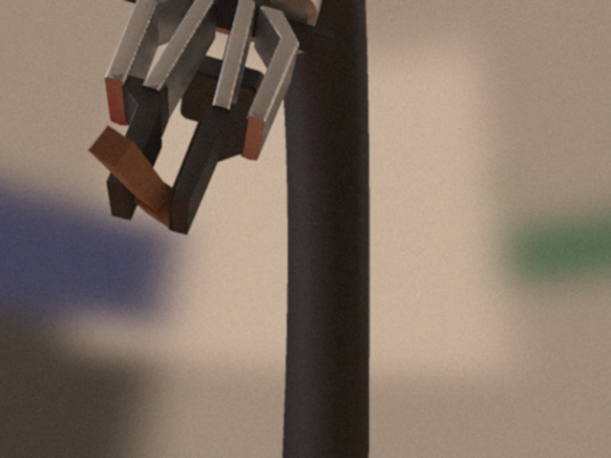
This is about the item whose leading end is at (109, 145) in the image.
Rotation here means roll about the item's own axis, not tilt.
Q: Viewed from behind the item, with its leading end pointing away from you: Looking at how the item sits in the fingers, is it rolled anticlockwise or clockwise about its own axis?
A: Anticlockwise

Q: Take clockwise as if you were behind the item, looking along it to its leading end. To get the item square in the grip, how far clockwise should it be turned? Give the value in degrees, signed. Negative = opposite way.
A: 20
